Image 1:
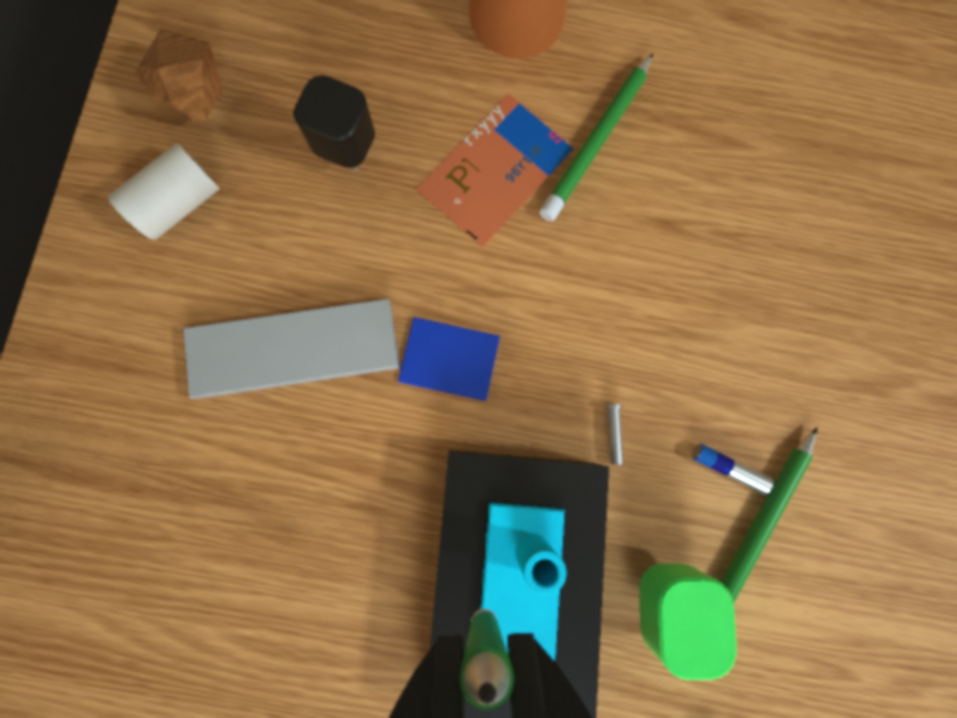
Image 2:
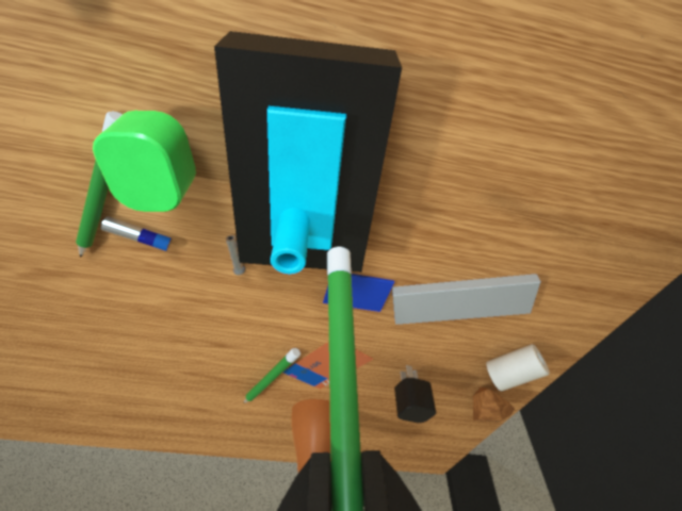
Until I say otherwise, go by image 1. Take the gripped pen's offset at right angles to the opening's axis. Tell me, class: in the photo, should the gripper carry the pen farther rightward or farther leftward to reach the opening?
It should carry it farther rightward.
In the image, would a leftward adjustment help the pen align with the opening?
No
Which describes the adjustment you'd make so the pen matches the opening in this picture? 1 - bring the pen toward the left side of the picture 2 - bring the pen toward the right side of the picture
2
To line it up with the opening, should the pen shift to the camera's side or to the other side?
the camera's side
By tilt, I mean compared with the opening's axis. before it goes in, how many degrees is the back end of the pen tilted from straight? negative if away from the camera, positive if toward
+14.6°
